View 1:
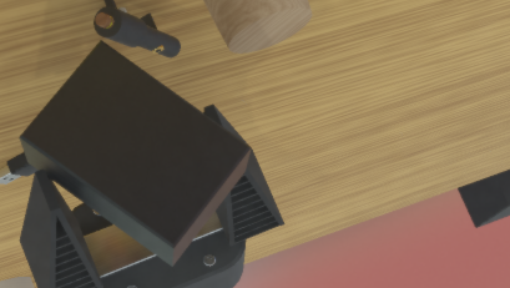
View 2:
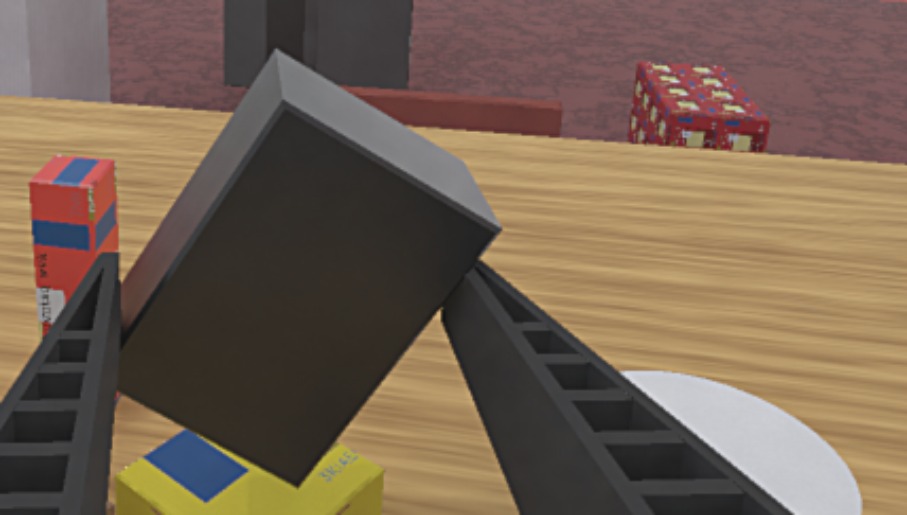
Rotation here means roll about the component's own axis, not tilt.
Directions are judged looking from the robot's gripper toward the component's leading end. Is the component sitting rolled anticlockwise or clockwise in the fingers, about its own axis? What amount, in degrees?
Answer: clockwise, 32 degrees
